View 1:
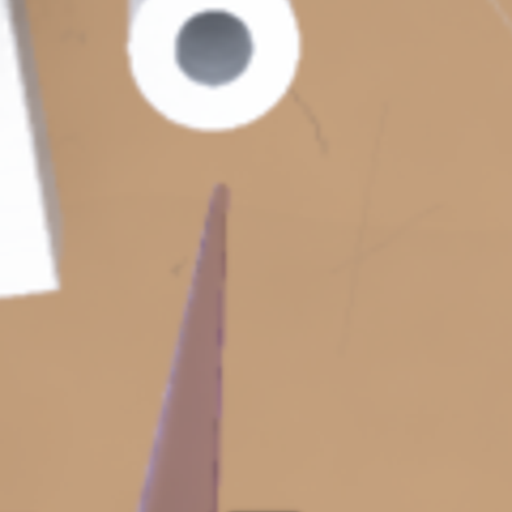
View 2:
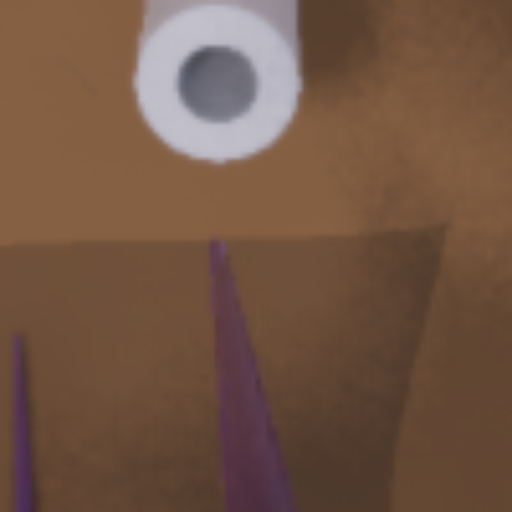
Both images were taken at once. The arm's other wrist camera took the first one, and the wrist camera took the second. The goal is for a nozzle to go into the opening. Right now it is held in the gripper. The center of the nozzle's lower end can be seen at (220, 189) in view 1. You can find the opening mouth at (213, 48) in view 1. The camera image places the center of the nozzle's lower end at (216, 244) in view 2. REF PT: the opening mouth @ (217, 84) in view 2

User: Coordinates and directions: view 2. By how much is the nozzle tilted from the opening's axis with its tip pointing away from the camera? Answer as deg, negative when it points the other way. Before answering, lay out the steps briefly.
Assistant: If it were straight, the nozzle would be seen about 26° from end-on
It's seen about 23° from end-on
Its rear end leans 26 - 23 = 3° nearer to the camera, so its tip points further from the camera
Answer: 3

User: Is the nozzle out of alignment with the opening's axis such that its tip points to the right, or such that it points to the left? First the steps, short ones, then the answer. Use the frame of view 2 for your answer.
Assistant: Tip at (216, 244)
30 mm back along its center line: (247, 433)
If it were straight, that would be at (204, 451)
The difference has a component of 41.9 px to the right
At about 15.79 px/mm, that's 41.9 / 15.79 = 2.7 mm
Its rear end leans asin(2.7 / 30) = 5° that way, so its tip points to the left
Answer: left
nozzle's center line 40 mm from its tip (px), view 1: (183, 473)
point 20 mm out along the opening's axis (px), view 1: (223, 135)
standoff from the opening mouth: 30.9 mm
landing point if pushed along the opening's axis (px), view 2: (224, 83)
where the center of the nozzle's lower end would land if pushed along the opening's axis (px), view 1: (206, 49)
